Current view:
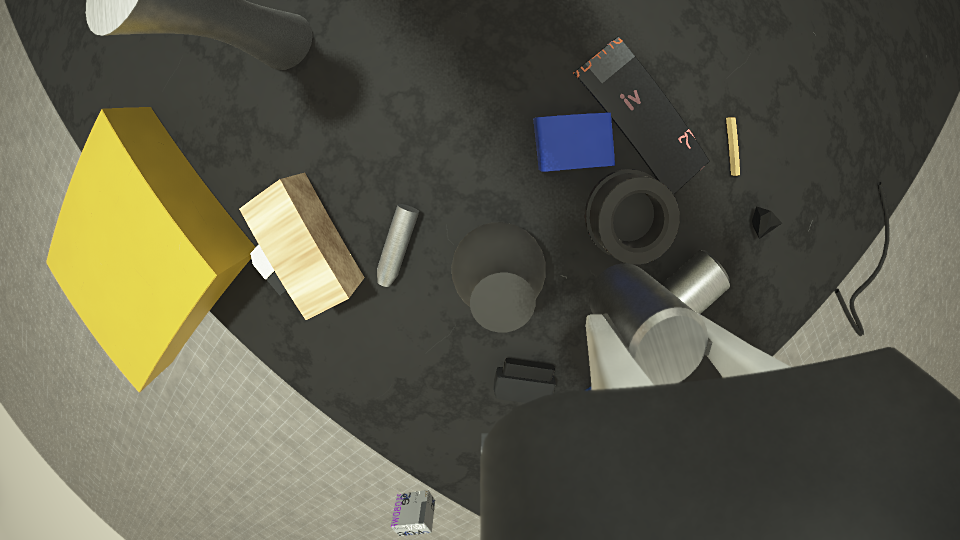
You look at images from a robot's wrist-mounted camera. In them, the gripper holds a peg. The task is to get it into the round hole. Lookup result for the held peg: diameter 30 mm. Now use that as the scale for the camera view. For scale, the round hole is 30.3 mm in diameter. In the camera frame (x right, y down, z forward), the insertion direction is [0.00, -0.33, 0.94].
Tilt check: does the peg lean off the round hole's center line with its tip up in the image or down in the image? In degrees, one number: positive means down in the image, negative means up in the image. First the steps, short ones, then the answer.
Tip at [620, 294]
50 mm back along its center line: [665, 345]
If it were straight, that would be at [664, 352]
The difference has a component of 6.8 px up in the image
At about 2.64 px/mm, that's 6.8 / 2.64 = 2.6 mm
Its tail end leans asin(2.6 / 50) = 3° that way, so its tip points down in the image
Answer: 3
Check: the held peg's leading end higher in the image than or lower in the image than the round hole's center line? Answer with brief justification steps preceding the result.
Tip at [620, 294], round hole at [640, 221]
Gap along the axis ≈ 38.8 mm
Pushed straight in, it lands at [596, 266]
Its miss has a component of 45.5 px down in the image
Scale that way ≈ 1.82 px/mm
Offset = 45.5 / 1.82 = 25.0 mm
Answer: lower
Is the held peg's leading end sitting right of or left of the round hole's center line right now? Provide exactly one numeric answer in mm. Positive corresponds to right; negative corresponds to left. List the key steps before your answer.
Tip at [620, 294], round hole at [640, 221]
Gap along the axis ≈ 38.8 mm
Pushed straight in, it lands at [596, 266]
Its miss has a component of 39.4 px left
Scale that way ≈ 1.74 px/mm
Offset = 39.4 / 1.74 = 22.6 mm
Answer: -22.6
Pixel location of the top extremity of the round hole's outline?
[643, 193]
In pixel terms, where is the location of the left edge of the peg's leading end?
[592, 294]
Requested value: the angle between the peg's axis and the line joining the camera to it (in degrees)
28°
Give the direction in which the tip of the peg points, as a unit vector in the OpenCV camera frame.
[0.01, -0.28, 0.96]
